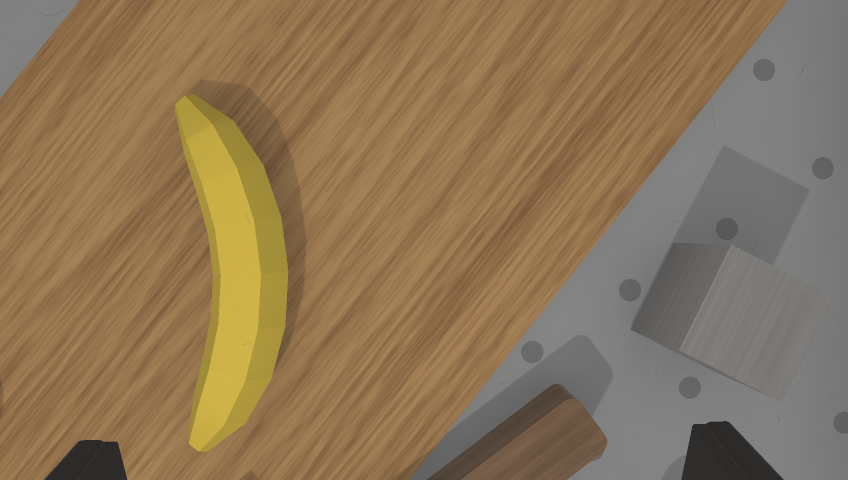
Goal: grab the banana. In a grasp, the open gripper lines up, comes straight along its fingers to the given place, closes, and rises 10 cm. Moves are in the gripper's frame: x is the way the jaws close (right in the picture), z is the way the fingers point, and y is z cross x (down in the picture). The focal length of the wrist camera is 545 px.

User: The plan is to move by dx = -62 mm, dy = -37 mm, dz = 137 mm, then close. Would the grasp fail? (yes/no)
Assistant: yes

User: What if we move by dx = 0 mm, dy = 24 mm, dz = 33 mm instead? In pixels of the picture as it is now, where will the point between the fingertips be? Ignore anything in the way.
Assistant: (410, 450)

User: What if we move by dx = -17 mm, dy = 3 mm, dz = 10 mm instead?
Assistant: (315, 449)
